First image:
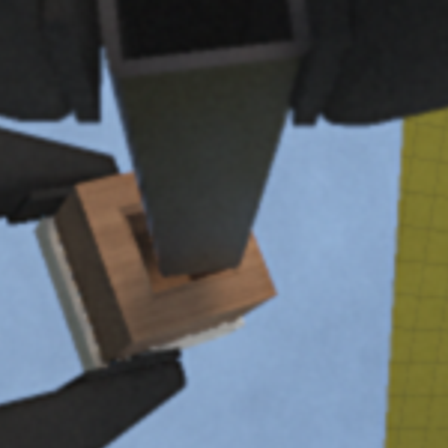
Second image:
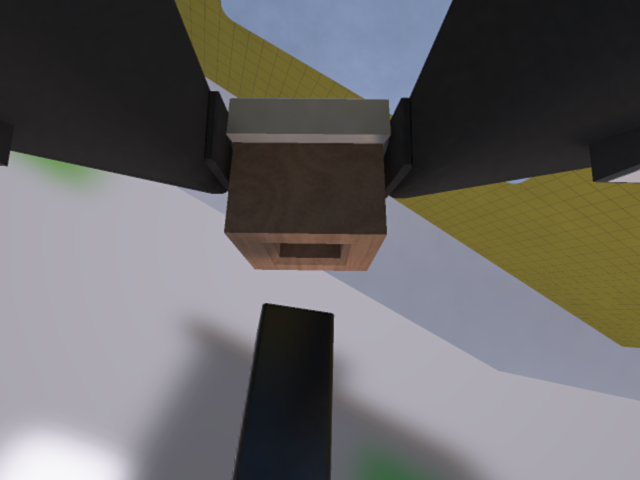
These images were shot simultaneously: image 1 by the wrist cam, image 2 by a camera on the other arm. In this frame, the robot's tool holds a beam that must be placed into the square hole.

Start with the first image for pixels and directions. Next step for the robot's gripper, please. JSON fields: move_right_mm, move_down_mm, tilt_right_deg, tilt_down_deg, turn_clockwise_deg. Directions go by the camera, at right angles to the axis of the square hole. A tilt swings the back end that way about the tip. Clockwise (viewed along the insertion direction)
{"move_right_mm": 2.4, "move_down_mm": -3.9, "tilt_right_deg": 19, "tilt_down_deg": -10, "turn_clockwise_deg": -13}
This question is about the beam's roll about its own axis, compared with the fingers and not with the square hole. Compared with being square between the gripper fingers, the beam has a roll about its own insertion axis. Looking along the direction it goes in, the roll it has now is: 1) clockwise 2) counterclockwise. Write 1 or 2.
2
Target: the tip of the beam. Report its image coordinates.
(196, 232)
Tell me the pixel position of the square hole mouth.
(179, 241)
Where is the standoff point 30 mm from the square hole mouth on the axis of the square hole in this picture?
(235, 188)
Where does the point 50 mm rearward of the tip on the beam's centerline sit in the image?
(196, 167)
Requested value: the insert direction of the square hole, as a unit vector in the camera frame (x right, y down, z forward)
[-0.38, 0.31, 0.87]
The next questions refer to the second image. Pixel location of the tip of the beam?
(293, 323)
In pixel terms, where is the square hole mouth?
(308, 255)
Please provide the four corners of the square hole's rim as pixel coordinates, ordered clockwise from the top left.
(270, 245), (344, 246), (340, 264), (279, 263)
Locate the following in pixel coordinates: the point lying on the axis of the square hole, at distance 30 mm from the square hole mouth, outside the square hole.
(304, 388)
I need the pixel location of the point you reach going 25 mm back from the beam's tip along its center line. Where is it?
(279, 458)
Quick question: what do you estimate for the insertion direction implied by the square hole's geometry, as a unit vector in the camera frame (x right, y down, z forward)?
[0.02, -0.95, 0.31]
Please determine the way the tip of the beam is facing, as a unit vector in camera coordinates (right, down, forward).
[0.04, -0.77, 0.64]
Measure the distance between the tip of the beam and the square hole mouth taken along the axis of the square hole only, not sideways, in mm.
16.6 mm
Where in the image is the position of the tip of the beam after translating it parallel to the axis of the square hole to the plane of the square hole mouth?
(296, 251)
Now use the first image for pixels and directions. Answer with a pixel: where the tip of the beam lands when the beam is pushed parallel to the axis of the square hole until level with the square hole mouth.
(167, 258)
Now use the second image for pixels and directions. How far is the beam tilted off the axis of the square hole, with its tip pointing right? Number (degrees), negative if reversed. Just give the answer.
3
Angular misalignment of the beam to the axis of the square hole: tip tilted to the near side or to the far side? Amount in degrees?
Far side, 22°
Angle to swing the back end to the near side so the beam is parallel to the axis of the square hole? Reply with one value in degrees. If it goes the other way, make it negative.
-22
